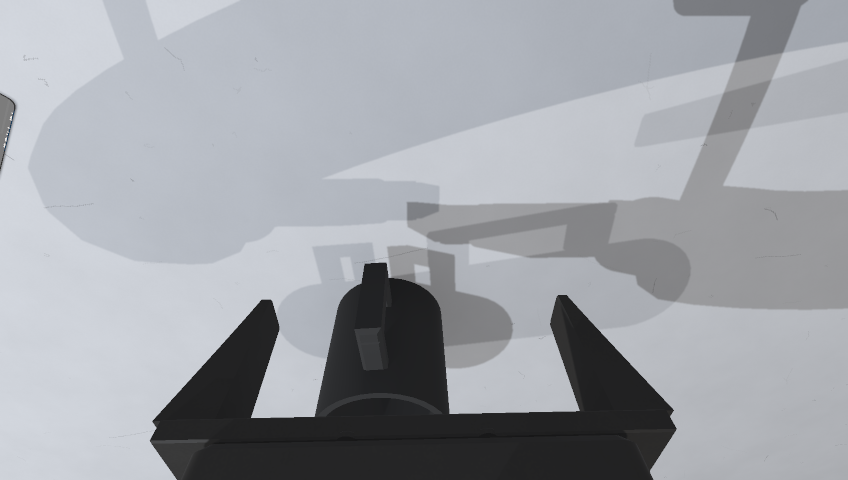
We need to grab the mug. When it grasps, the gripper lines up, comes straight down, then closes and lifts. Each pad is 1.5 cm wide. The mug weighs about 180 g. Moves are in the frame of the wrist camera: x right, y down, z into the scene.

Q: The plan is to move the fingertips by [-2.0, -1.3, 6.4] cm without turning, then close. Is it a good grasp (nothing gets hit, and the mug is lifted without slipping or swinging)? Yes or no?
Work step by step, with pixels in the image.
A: Open fingertips: [281, 266] and [475, 264]
Their height above the table: 2.7 cm
Way in: clear.
The fingers overlap it by 4.2 cm from their tips.
Width at the pads: 1.1 cm
Once gripped, the pads press on it head-on.
Weight: about 180 g
Center of mass: [385, 353], 5.5 cm horizontally from the middle of where it's gripped
The pads can hold that.
Answer: Yes

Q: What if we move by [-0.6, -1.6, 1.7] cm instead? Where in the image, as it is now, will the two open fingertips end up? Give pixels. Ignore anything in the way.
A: [276, 266] and [525, 262]

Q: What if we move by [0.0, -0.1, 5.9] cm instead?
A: [318, 289] and [516, 286]

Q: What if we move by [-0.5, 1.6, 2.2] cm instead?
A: [284, 341] and [525, 337]

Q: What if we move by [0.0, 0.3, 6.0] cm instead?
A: [319, 298] and [516, 295]
